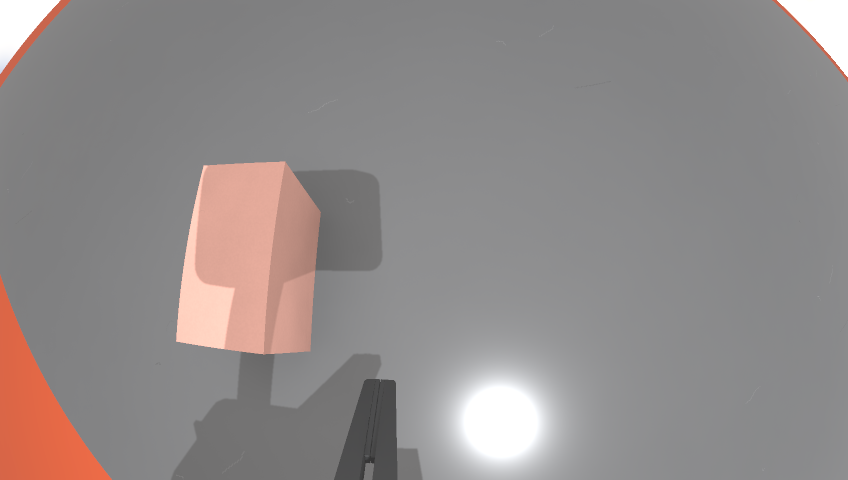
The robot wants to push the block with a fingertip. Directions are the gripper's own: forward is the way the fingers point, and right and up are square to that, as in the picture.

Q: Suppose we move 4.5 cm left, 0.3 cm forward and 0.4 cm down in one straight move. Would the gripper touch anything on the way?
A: No

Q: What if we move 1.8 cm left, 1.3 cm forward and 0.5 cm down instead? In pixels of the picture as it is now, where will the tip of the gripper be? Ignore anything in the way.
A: (341, 368)

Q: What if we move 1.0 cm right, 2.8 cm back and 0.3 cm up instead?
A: (404, 435)

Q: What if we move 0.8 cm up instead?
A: (379, 367)

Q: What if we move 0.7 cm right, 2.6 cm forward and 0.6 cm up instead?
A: (401, 332)

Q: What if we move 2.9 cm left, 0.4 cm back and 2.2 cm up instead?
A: (294, 338)

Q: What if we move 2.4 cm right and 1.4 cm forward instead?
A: (441, 361)
